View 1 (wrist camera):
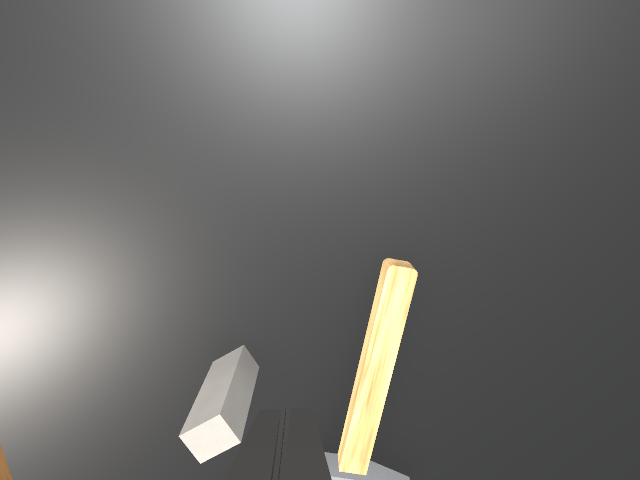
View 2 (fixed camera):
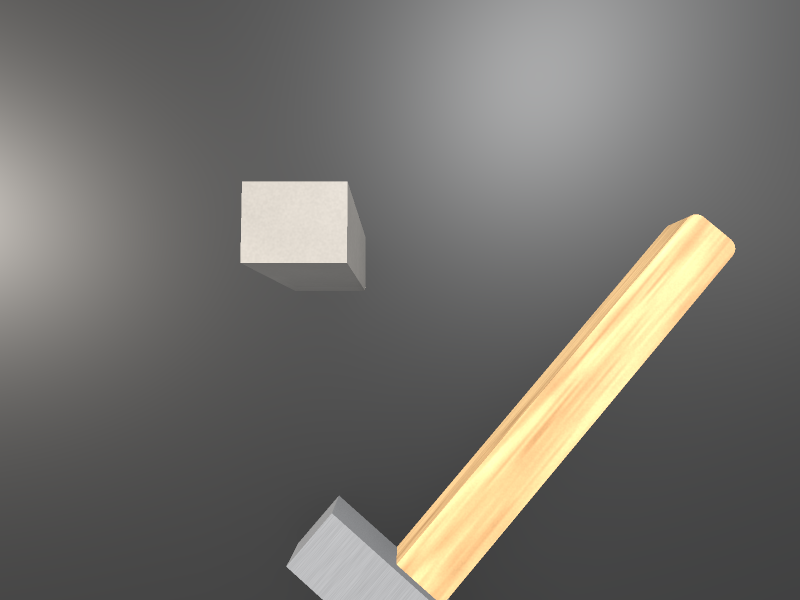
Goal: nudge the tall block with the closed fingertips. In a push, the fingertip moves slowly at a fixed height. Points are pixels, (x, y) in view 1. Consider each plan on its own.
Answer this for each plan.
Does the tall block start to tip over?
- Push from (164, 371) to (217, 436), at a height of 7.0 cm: Yes.
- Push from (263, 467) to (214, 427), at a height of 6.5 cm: Yes.
